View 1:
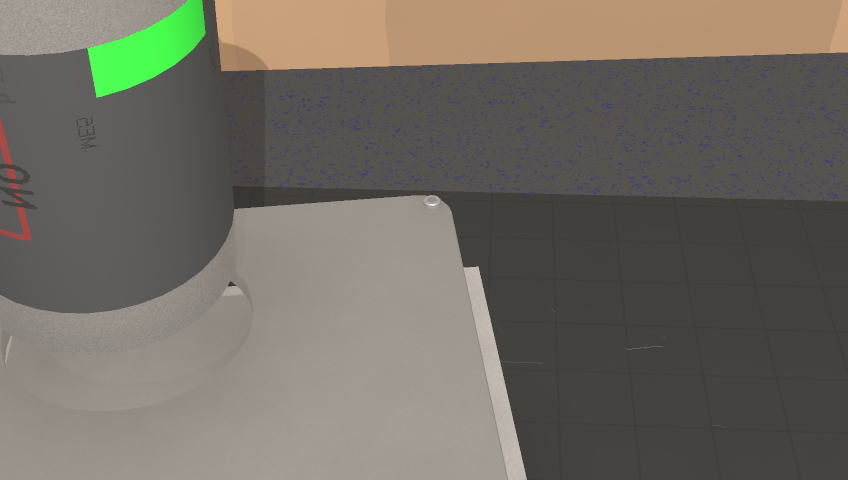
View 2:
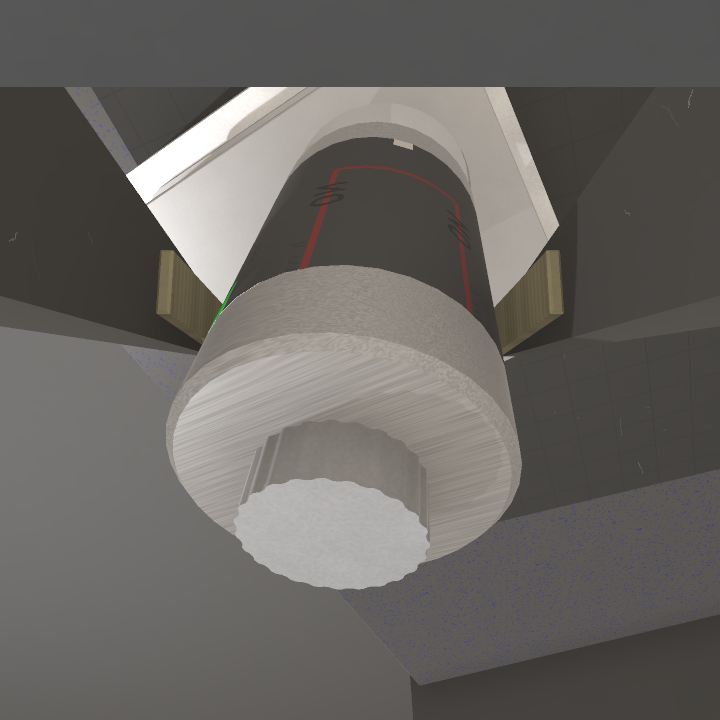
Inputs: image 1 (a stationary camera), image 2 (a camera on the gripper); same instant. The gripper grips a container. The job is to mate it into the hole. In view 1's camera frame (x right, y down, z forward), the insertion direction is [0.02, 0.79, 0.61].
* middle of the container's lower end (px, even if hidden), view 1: [109, 261]
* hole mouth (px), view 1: [128, 321]
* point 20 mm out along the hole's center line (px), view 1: [116, 263]
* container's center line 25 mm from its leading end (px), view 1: [94, 189]
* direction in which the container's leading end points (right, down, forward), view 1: [-0.04, 0.71, 0.70]
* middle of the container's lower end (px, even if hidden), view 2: [376, 221]
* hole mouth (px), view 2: [381, 200]
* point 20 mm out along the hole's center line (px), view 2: [383, 217]
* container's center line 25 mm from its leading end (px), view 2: [371, 256]
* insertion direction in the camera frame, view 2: [0.00, -0.56, 0.83]
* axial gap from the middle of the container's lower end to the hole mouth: 23 mm
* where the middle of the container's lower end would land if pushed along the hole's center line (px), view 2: [375, 200]
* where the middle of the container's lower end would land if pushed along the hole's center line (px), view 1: [124, 327]
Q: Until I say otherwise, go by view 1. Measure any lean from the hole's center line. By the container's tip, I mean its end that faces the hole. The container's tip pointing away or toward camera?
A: away
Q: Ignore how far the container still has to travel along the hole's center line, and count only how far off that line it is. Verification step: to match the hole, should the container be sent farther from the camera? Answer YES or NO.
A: YES
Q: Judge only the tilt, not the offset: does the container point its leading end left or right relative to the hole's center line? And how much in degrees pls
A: 1° left
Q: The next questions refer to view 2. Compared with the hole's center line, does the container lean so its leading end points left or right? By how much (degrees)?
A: 6° right
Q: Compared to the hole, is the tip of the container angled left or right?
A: Right.
